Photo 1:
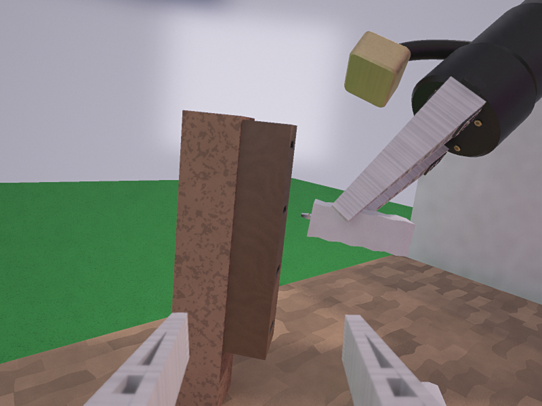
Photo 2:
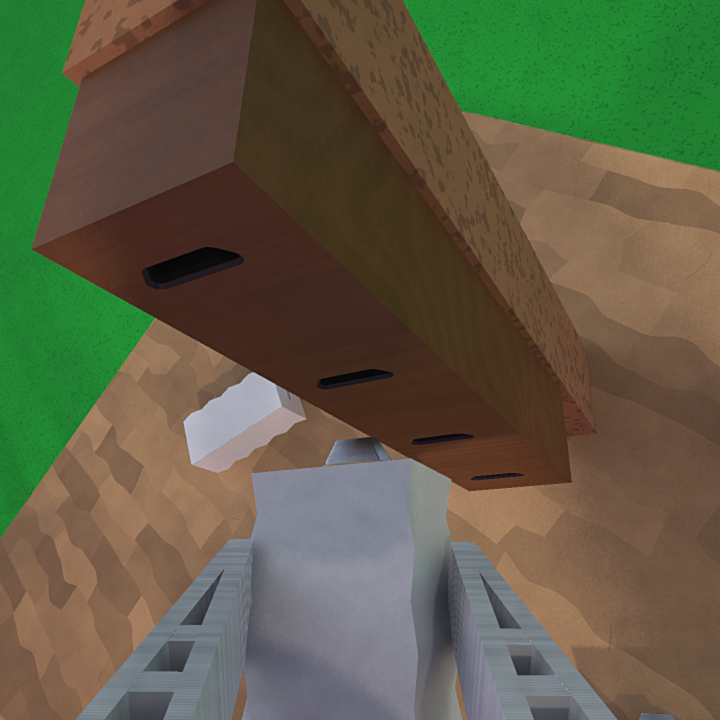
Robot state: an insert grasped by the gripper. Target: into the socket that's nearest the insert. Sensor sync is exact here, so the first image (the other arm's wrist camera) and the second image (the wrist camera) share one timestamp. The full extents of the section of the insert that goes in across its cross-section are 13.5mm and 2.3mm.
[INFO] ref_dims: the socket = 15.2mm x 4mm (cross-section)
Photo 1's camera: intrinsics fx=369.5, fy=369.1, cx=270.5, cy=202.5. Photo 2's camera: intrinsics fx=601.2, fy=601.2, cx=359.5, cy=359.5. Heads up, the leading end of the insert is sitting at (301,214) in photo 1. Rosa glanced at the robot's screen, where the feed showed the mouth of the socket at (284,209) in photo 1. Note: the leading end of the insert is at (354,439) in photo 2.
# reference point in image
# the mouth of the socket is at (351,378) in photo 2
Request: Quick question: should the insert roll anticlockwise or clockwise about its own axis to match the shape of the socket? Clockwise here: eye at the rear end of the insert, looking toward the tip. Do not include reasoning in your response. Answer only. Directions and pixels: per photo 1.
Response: Anticlockwise
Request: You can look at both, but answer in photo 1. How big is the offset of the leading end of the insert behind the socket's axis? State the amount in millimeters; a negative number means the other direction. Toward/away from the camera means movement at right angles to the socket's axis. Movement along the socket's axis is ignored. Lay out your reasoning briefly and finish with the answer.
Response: Photo 1: tip at (301,214), socket at (284,209)
Photo 2: tip at (354,439), socket at (351,378)
Let g be the gap along the axis, d the offset away from photo 1's camera, and s the offset downward in photo 1
s ≈ 1.6 mm
In photo 1 it looks 11.3 mm out along the axis: 0.99 g + 0.11 d = 11.3
In photo 2 it looks 0.9 mm across the axis (right is positive): 0.95 d + 0.32 s = 0.9
Solving: g = 11.4 mm, d = 0.4 mm
Answer: 0.4
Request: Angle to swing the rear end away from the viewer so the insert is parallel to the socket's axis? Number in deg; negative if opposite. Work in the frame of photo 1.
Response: -1
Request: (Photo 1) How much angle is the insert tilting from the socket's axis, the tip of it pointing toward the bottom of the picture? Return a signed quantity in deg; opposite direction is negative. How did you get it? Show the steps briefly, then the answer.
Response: Tip at (301,214)
50 mm back along its center line: (378,230)
If it were straight, that would be at (379,225)
The difference has a component of 5.2 px toward the bottom of the picture
At about 1.57 px/mm, that's 5.2 / 1.57 = 3.3 mm
Its rear end leans asin(3.3 / 50) = 4° that way, so its tip points toward the top of the picture
Answer: -4
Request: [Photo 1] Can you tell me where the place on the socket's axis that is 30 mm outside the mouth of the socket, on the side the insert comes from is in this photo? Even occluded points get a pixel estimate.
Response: (330,216)
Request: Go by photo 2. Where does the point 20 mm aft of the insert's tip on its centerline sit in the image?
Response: (354,554)
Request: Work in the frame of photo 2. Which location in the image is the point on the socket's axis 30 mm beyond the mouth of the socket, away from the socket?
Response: (346,544)
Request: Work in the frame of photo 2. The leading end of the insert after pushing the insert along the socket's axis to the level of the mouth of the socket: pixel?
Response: (356,381)
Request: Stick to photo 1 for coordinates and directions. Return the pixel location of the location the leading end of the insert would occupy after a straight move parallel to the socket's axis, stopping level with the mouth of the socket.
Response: (284,212)
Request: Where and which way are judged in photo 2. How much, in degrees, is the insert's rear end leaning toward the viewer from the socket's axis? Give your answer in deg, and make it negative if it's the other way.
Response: -3
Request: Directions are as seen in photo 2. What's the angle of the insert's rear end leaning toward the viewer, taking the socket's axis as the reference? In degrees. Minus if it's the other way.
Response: -3
